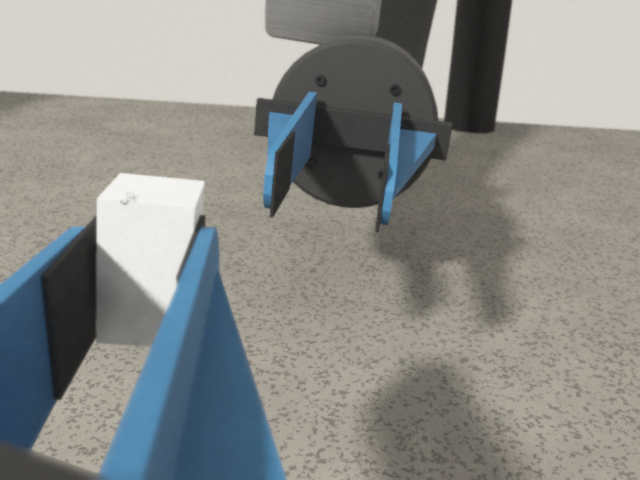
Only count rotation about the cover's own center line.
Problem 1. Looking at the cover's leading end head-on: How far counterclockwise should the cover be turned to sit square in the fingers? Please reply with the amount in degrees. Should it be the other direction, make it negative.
-5

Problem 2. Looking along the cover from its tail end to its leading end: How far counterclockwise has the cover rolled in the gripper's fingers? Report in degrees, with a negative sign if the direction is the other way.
-5

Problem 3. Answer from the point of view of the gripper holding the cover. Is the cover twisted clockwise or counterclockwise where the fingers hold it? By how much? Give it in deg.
Clockwise, 5°

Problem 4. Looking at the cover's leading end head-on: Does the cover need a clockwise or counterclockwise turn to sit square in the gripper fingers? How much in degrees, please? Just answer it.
Clockwise, 5°
